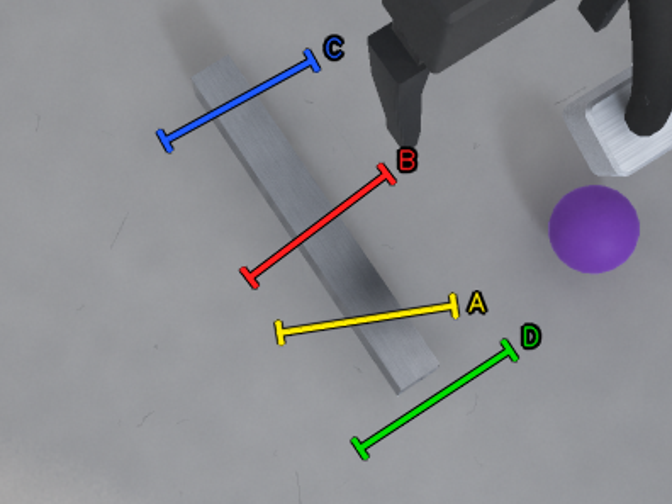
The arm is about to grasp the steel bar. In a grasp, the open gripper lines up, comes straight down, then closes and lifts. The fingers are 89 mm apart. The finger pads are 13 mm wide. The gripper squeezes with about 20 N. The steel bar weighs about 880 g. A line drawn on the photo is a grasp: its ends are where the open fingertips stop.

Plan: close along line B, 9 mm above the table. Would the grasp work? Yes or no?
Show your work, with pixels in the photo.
Open fingertips: [249, 277] and [386, 174]
Way in: clear.
The fingers overlap it by 17 mm from their tips.
Width at the pads: 23 mm
Once gripped, the pads press on it head-on.
Weight: about 880 g
Center of mass: [312, 223], 2 mm horizontally from the middle of where it's gripped
The pads can hold that.
Answer: Yes
